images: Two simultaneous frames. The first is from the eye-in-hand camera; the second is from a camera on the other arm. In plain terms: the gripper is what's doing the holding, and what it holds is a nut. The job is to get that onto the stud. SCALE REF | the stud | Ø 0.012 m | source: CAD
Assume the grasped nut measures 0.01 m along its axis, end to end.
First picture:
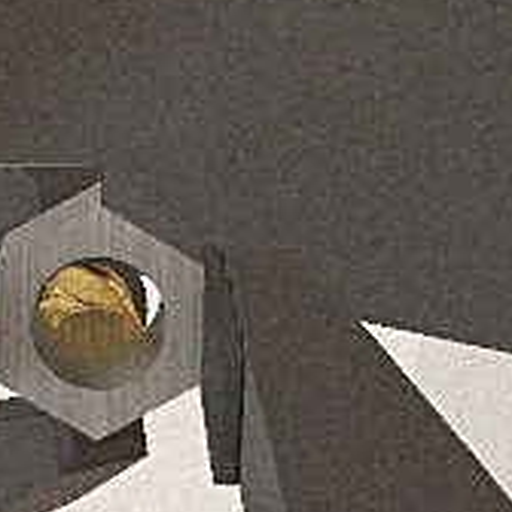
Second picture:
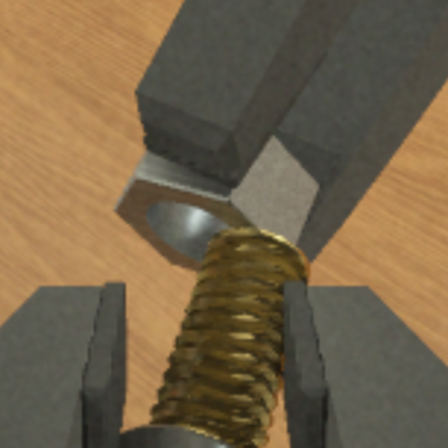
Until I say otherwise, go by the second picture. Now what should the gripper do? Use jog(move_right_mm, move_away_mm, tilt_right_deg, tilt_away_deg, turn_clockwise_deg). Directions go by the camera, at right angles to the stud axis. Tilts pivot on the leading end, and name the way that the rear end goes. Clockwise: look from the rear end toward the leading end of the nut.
jog(7.4, -2.7, -5, 5, 0)
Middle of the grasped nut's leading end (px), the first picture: (99, 287)
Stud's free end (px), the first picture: (94, 362)
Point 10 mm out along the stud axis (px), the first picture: (99, 392)
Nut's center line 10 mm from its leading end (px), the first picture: (98, 323)
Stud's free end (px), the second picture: (260, 256)
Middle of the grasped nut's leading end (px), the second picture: (196, 235)
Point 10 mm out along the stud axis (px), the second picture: (282, 183)
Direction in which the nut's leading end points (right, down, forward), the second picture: [-0.39, 0.73, -0.57]
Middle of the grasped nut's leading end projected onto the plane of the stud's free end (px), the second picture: (193, 245)
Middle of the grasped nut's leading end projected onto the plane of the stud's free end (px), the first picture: (98, 284)

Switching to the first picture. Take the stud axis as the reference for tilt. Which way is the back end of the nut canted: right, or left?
It's canted left.

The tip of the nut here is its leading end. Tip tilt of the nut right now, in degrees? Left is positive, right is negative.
-3°
